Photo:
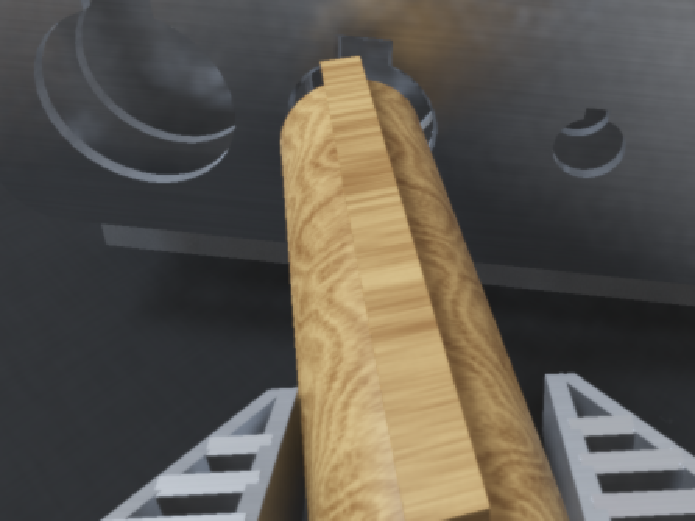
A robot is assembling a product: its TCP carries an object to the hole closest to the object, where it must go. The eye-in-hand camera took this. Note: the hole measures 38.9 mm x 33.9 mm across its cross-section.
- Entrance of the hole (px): (361, 125)
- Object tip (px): (352, 139)
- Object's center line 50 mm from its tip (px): (390, 312)
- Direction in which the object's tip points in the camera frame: [-0.23, -0.57, 0.79]
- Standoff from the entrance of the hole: 10.6 mm
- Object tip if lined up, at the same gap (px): (354, 150)
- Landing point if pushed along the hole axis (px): (359, 115)
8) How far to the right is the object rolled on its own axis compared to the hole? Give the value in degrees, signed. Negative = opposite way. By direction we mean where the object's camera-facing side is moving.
-7
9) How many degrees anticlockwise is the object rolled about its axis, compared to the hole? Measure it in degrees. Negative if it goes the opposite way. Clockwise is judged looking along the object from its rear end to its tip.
7
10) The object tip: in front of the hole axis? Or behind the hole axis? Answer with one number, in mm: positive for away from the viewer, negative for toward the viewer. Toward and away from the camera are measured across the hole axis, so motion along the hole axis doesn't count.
-2.6
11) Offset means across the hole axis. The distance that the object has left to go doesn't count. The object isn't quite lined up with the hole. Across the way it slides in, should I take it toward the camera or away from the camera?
away
